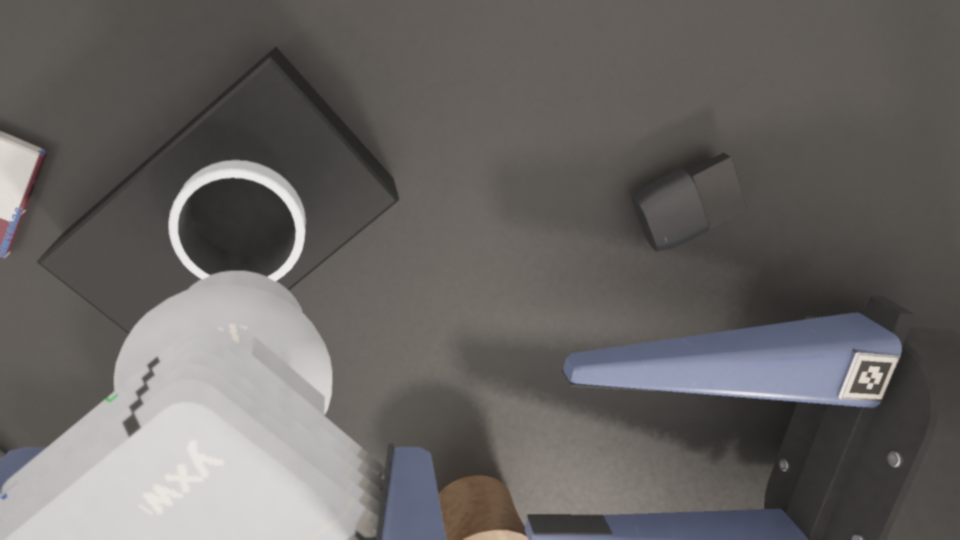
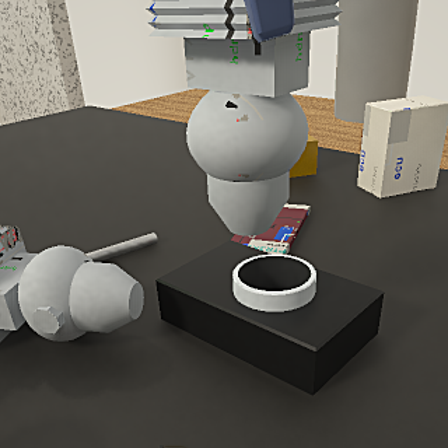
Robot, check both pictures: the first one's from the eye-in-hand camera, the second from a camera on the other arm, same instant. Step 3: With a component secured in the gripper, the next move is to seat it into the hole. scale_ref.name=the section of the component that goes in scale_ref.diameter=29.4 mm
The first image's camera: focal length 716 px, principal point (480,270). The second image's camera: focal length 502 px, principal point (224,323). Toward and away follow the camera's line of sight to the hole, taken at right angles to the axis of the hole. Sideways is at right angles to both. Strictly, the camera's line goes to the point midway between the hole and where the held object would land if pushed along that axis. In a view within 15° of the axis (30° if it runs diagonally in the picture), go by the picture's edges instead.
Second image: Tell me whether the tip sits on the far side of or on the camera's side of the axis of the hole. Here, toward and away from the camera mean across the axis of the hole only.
Camera's side
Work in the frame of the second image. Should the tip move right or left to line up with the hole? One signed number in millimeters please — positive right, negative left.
9.8
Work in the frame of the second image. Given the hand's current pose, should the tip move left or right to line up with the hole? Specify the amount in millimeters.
Right, 9.8 mm
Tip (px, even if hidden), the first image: (245,305)
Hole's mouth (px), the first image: (237,231)
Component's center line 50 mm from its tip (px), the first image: (216,430)
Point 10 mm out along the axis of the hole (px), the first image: (233,246)
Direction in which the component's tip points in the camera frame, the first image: [-0.19, -0.41, 0.89]
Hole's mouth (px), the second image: (274,272)
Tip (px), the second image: (249,227)
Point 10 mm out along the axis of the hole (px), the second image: (274,250)
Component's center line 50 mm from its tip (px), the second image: (246,83)
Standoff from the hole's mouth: 22.6 mm
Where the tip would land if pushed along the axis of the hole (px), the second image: (250,279)
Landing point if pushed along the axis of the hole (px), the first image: (254,268)
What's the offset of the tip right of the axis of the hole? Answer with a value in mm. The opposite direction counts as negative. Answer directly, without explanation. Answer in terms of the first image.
6.4
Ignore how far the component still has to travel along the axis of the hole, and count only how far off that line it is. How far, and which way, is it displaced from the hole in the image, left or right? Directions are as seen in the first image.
6.4 mm right
